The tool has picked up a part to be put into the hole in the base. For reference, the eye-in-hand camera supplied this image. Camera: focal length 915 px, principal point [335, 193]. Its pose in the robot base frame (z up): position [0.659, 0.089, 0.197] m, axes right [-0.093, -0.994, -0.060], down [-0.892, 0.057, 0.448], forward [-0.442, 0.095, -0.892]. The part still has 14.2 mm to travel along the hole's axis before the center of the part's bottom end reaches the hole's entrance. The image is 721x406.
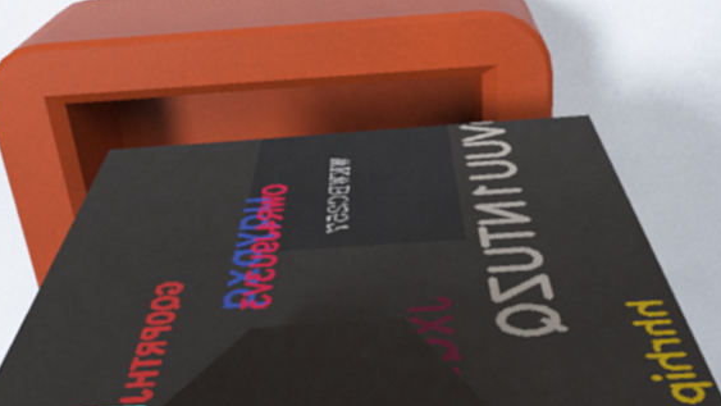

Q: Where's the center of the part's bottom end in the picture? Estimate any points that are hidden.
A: [357, 258]
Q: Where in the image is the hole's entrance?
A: [283, 216]
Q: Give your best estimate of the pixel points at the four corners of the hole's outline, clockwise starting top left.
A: [60, 108], [483, 79], [488, 316], [114, 332]
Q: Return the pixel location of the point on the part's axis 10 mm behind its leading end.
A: [357, 303]
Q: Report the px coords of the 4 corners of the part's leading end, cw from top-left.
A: [110, 148], [588, 113], [576, 355], [167, 377]
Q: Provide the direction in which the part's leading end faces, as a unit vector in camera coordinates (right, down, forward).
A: [0.03, -0.51, 0.86]
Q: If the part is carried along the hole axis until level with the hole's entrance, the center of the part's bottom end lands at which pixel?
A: [361, 209]
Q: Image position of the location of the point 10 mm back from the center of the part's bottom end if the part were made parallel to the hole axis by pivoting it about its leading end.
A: [354, 298]
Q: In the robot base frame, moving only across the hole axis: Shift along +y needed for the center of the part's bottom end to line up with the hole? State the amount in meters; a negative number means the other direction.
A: 0.012
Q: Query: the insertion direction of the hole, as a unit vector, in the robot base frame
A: [0.00, 0.00, -1.00]
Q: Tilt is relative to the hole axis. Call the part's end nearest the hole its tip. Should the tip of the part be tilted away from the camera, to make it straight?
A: Yes
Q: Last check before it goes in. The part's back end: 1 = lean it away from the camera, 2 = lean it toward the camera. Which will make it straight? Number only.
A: 2
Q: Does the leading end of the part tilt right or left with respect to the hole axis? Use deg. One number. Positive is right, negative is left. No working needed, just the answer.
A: -2
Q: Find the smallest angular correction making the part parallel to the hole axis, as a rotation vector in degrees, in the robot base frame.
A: [-1, 4, 0]
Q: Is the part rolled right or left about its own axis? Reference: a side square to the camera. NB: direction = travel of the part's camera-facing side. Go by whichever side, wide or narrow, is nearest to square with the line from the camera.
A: left
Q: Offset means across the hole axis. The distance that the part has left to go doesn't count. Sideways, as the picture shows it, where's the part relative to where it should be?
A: Too far right
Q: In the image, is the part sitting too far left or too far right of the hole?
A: Right
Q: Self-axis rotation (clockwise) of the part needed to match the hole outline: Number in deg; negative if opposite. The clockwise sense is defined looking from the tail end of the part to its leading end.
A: 0
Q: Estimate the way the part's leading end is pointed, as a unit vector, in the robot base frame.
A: [0.08, 0.02, -1.00]
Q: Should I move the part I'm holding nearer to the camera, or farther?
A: I should move it farther.
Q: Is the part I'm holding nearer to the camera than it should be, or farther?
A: It's nearer than it should be.
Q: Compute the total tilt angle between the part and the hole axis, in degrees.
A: 5 deg
